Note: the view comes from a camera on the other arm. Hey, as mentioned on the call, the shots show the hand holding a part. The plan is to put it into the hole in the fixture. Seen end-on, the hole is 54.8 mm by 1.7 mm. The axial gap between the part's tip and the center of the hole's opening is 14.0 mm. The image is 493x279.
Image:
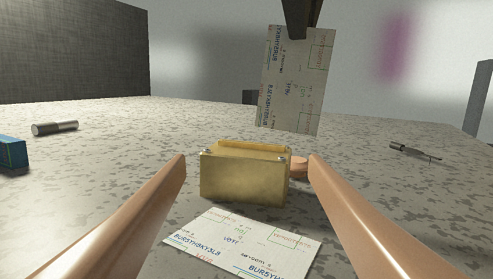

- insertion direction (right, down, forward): [-0.05, 0.97, 0.23]

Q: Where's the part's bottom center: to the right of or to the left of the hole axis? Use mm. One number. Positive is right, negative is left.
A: +28.6
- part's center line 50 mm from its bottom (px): (294, 72)

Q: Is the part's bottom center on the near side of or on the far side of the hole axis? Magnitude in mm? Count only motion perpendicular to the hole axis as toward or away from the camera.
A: Hard to tell from this view: probably between 20.0 mm to the near side and 5.0 mm to the near side. A closer look or another angle would help.
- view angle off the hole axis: 76°
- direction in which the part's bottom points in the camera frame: [-0.13, 0.97, 0.19]
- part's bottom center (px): (284, 131)

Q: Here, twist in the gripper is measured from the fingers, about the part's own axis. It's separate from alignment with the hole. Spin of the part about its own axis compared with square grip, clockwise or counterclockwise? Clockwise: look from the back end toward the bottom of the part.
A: counterclockwise
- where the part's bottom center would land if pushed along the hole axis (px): (283, 146)
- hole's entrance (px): (251, 142)

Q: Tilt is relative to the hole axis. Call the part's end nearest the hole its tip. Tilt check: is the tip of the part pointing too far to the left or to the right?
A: left

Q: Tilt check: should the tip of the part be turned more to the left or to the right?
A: right
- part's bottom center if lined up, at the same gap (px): (252, 127)
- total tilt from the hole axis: 6°
